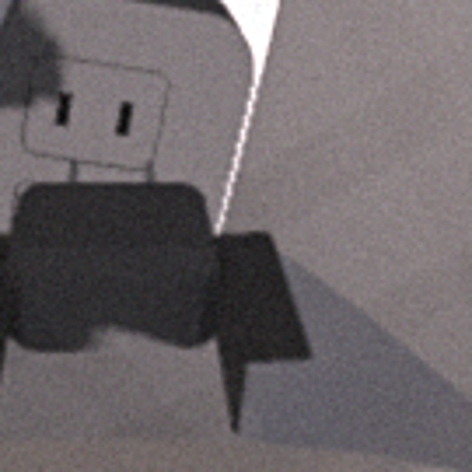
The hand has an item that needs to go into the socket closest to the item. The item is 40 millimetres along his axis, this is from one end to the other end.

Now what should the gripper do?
Turn the item 10° clockwise, as seen from its back end. Move the item 4 mm to the left. Then guide it straight in.
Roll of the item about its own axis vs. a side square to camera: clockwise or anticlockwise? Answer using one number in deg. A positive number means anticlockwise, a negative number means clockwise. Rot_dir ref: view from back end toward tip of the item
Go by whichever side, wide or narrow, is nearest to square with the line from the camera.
0
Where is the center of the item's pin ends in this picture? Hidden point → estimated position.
[111, 176]
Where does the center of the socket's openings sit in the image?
[94, 114]
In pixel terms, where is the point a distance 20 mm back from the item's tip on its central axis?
[111, 235]
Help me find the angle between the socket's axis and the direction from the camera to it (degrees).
22°
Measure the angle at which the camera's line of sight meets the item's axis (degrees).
27°
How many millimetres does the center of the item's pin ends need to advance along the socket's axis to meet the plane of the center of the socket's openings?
28 mm
